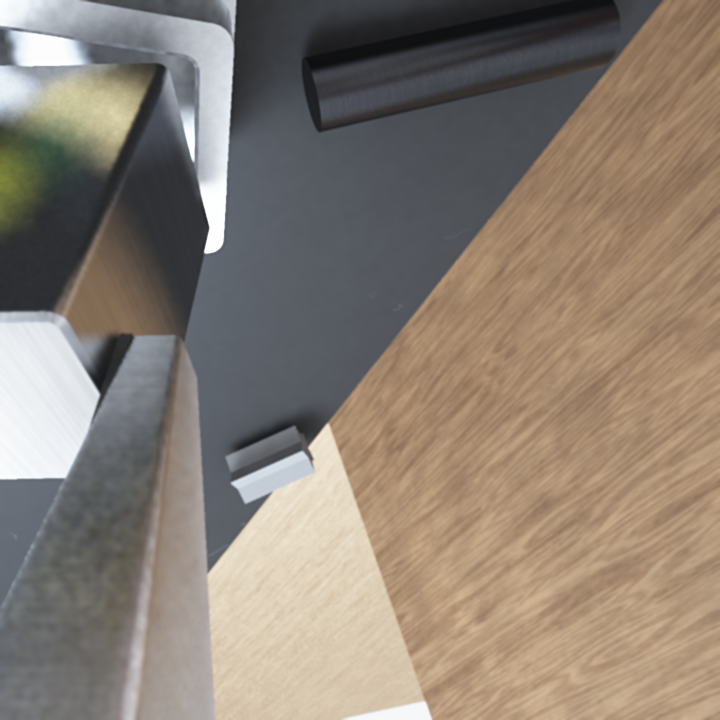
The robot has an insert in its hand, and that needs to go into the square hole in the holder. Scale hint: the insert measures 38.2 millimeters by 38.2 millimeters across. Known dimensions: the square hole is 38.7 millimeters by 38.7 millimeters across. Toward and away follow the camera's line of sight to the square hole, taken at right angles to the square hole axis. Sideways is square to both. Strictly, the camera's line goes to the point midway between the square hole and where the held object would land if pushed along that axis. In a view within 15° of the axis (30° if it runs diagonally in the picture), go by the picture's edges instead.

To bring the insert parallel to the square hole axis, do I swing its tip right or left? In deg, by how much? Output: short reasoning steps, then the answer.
Tip at (100, 158)
50 mm back along its center line: (11, 343)
If it were straight, that would be at (57, 319)
The difference has a component of 38.7 px left
At about 7.68 px/mm, that's 38.7 / 7.68 = 5.0 mm
Its rear end leans asin(5.0 / 50) = 6° that way, so its tip points right
=> 6° left
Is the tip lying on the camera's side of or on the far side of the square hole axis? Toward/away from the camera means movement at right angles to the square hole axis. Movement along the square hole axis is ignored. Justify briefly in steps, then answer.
Tip at (100, 158), square hole at (99, 141)
Gap along the axis ≈ 8.1 mm
Pushed straight in, it lands at (104, 140)
Its miss has a component of 2.6 px towards the camera
Scale that way ≈ 4.24 px/mm
Offset = 2.6 / 4.24 = 0.6 mm
=> camera's side
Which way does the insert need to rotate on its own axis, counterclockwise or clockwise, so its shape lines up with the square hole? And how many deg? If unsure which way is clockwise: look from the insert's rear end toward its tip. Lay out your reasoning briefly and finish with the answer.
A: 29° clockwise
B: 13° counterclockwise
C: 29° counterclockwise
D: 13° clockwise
Across its tip, its midline runs from (11, 159) to (189, 156)
Matched to the square hole, that would run from (3, 140) to (191, 174)
So it's rolled about 13° counterclockwise
=> D
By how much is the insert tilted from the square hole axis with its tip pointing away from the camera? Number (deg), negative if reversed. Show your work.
If it were straight, the insert would be seen about 29° from end-on
It's seen about 38° from end-on
Its rear end leans 38 - 29 = 9° away from the camera, so its tip points towards the camera
=> -9
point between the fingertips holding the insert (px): (1, 358)
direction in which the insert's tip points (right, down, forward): [-0.01, -0.78, 0.63]
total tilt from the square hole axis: 11°
